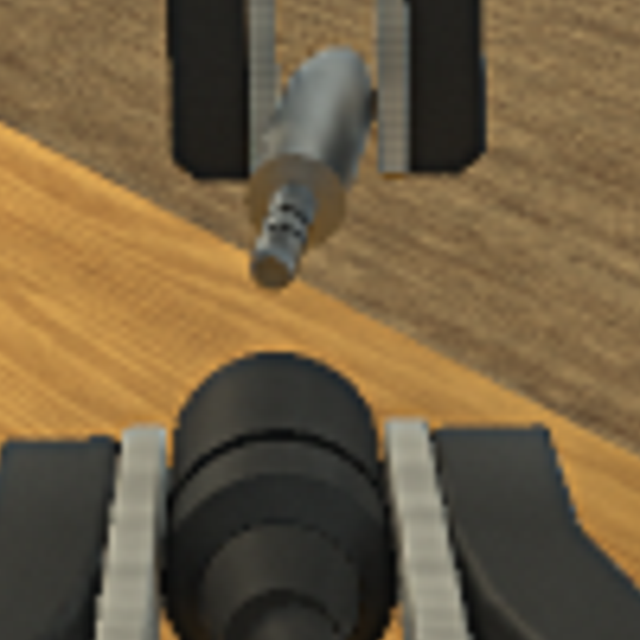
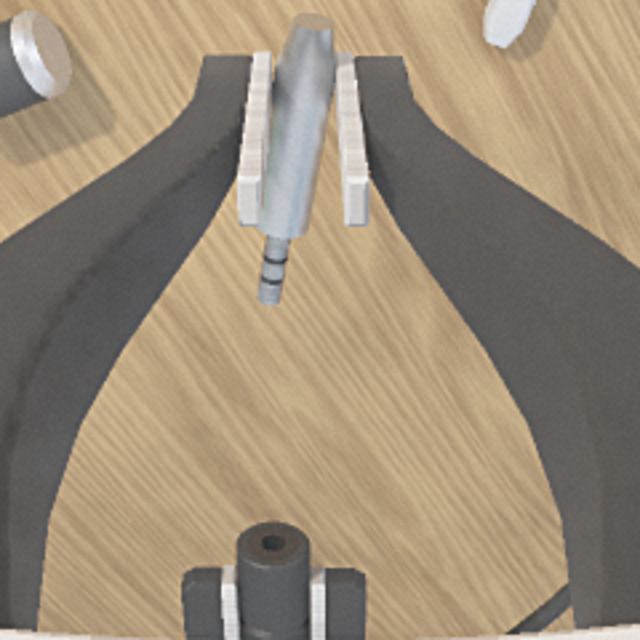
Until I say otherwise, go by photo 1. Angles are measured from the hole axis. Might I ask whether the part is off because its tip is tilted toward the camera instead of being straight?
No
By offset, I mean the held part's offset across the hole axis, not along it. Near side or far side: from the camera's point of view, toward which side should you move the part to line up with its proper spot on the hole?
Near side
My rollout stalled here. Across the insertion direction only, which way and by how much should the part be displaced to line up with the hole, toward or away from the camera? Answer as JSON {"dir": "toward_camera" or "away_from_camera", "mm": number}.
{"dir": "toward_camera", "mm": 1.2}
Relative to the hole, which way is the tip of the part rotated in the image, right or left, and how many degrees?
Left, 8 degrees
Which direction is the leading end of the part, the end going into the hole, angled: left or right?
left
